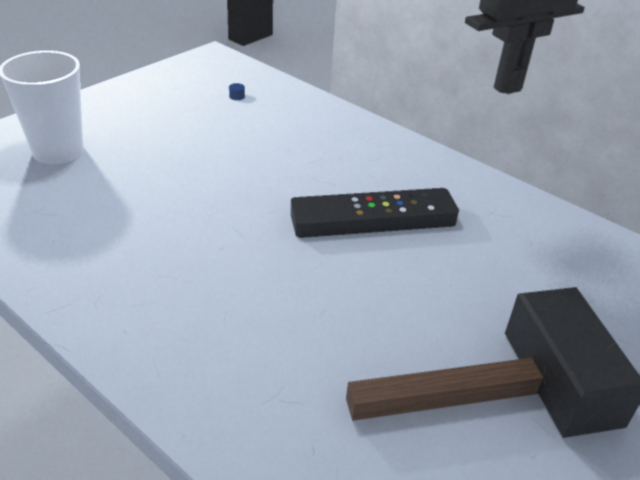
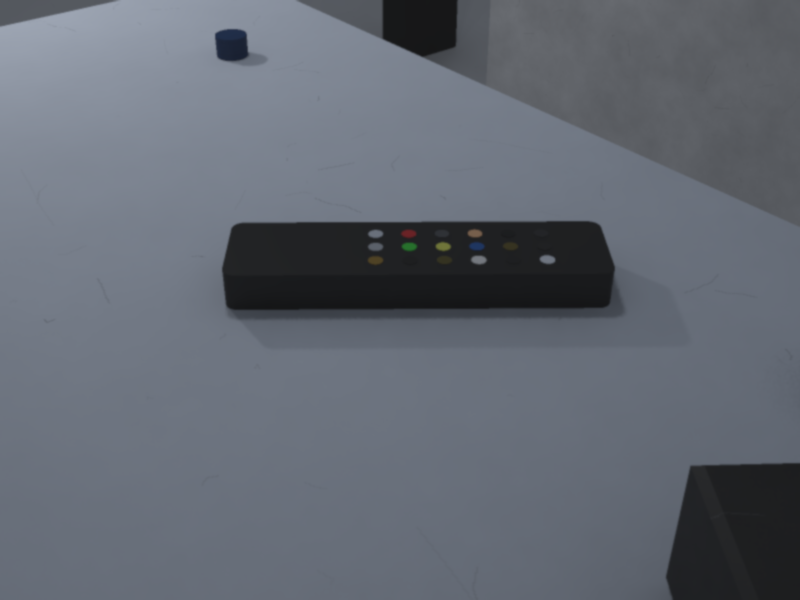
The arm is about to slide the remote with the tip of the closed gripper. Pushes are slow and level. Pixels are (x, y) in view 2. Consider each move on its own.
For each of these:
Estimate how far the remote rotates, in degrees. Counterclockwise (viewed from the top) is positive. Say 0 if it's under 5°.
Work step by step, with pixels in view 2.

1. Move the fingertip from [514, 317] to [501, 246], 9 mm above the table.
Center of mass: [417, 264]
Looking along the push, its line passes 42 mm right of the center of mass.
Pushing on the right turns it counterclockwise.
Answer: 29

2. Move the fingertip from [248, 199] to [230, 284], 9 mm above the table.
Center of mass: [417, 264]
Looking along the push, its line passes 87 mm right of the center of mass.
Pushing on the right turns it counterclockwise.
Answer: 22
